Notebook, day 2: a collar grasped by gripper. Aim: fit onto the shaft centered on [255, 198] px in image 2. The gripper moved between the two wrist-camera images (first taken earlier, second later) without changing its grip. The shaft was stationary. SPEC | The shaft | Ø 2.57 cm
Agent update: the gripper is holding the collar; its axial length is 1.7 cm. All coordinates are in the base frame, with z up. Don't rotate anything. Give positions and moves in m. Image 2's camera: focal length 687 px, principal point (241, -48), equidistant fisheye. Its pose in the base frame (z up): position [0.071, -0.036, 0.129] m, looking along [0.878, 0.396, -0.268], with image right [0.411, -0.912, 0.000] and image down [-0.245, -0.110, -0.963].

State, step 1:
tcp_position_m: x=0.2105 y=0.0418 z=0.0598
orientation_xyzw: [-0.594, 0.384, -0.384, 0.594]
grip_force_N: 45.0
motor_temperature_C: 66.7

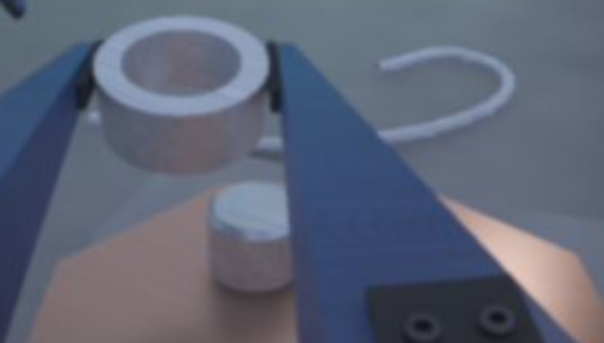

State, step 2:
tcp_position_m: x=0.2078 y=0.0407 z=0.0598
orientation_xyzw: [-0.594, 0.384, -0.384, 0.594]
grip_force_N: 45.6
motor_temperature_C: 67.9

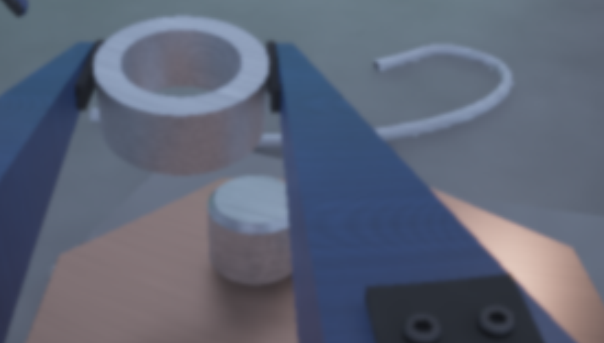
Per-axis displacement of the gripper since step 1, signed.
x=-0.0027 y=-0.0011 z=0.0000

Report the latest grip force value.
45.6 N

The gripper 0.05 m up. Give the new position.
x=0.2078 y=0.0407 z=0.1098

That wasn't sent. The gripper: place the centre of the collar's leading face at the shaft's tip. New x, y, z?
x=0.2192 y=0.0262 z=0.0332
